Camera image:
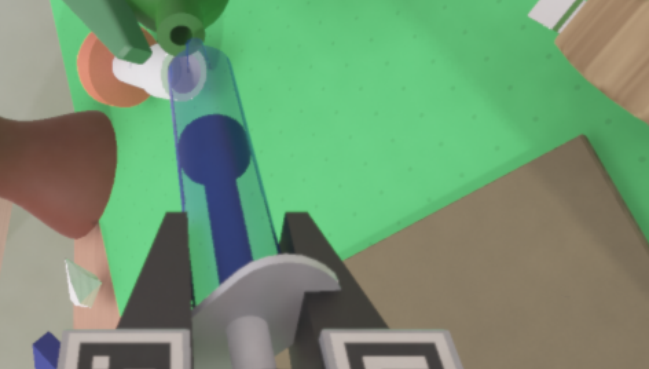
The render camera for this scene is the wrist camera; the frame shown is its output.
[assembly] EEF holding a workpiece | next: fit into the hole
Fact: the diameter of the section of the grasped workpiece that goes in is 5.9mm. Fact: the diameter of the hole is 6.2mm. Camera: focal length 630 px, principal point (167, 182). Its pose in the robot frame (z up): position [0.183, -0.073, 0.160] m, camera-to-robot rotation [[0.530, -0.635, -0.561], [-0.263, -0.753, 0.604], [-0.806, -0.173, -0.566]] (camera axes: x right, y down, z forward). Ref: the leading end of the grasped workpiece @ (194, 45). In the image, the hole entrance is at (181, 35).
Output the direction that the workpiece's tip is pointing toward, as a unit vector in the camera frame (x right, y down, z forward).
[-0.06, -0.65, 0.76]
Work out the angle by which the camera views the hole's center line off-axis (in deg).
29
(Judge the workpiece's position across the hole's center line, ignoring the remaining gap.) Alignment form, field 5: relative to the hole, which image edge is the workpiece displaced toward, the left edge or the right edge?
Right edge
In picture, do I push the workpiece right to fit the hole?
No
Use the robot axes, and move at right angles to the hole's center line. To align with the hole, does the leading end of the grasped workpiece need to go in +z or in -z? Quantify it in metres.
0.0032 m +z
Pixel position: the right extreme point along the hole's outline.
(192, 34)
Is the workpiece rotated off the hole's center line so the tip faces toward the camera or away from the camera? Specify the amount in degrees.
1° away
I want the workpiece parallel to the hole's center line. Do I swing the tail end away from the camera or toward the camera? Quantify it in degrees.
1° away
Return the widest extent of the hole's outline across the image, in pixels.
23
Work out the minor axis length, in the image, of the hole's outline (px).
20
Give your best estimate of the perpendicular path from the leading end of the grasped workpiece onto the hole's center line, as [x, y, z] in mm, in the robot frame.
[-1.2, 1.0, 3.2]
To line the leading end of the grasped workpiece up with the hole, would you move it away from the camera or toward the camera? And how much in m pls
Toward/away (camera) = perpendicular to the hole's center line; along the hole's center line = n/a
0.0011 m toward
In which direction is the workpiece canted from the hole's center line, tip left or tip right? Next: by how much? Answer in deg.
2° left
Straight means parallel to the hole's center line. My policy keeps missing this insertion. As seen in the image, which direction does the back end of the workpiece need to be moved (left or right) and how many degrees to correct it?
Left, 2 degrees
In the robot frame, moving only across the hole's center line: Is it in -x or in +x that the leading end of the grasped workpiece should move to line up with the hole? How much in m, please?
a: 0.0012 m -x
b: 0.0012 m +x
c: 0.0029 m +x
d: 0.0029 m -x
a
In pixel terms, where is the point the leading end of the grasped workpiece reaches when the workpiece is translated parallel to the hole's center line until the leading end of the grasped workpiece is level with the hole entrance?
(194, 37)
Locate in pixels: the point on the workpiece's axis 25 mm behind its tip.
(204, 97)
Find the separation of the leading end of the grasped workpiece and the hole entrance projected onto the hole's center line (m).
0.0041
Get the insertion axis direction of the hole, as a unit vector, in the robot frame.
[0.00, 0.96, -0.29]
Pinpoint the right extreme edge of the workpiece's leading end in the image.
(203, 44)
